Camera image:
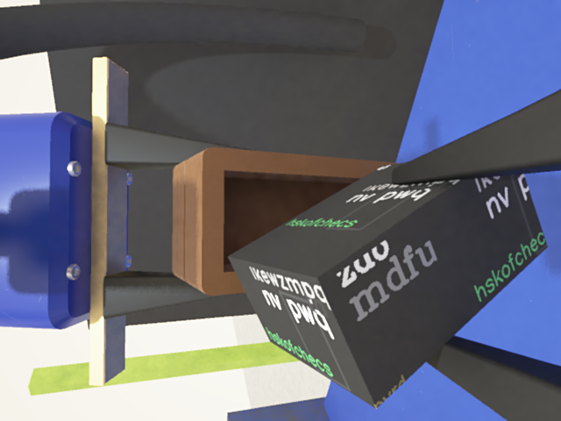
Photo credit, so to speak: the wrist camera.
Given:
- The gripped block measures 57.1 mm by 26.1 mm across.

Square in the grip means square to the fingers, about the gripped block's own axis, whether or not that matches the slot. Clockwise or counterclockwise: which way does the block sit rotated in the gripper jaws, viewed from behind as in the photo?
Counterclockwise

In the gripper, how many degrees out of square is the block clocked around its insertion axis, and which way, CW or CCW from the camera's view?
27° CCW

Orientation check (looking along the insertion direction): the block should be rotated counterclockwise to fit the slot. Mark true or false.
False

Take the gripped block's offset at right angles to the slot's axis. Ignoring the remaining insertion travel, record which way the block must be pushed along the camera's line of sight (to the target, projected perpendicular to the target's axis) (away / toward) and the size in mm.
Toward, 2.4 mm

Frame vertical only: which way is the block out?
Toward the bottom

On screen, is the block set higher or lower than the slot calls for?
lower
